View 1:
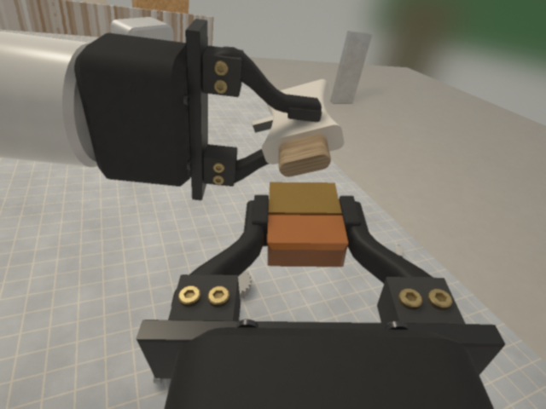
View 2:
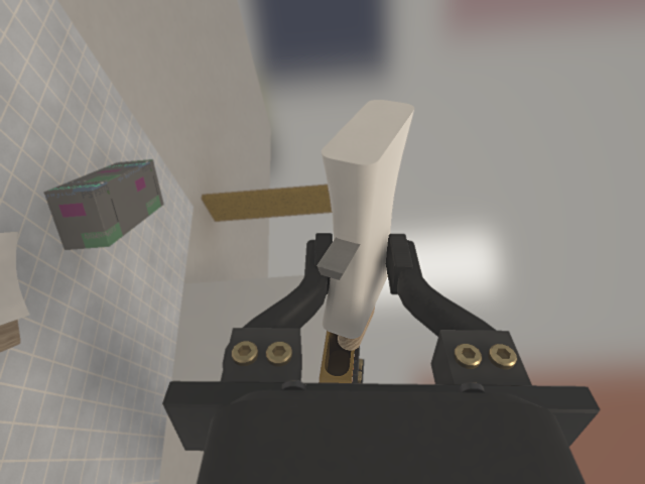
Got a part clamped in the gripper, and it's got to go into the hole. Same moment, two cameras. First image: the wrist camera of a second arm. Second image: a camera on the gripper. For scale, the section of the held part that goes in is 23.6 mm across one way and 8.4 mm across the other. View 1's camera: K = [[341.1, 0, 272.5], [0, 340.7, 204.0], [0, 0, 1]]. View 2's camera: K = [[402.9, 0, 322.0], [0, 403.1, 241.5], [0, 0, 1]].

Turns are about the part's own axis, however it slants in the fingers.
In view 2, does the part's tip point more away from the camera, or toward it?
away

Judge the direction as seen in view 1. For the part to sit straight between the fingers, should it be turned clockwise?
yes

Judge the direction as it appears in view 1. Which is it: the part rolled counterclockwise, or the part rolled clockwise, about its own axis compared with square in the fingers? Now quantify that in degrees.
counterclockwise, 23°

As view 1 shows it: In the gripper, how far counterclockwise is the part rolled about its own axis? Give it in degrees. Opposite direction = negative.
23
